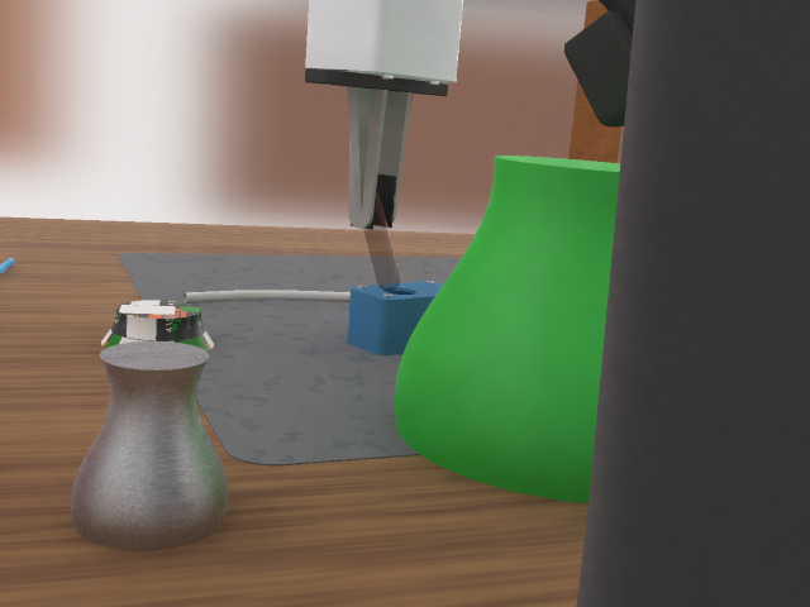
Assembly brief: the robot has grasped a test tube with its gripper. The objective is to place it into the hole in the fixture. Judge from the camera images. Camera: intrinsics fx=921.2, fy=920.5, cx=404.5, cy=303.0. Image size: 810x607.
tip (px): (391, 290)
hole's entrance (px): (399, 291)
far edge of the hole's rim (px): (400, 288)
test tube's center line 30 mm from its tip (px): (376, 229)
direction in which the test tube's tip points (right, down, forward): [0.23, 0.95, 0.21]
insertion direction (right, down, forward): [-0.08, 0.97, 0.21]
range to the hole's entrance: 44.5 cm
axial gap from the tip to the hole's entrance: 1 mm
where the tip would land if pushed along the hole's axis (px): (391, 291)
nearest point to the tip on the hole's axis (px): (399, 290)
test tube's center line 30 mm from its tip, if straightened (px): (396, 228)

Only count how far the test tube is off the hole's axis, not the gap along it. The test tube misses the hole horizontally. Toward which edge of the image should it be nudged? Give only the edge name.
right

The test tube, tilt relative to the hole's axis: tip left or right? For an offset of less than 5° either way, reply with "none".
right

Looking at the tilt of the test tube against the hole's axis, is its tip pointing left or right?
right

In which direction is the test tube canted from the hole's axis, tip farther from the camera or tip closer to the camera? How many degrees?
farther, 1°

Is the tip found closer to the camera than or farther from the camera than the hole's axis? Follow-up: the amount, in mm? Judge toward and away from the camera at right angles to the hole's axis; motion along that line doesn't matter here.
Can't tell exactly from this view: probably between 13 mm closer and 0 mm. I'd look again from closer, or from another side.
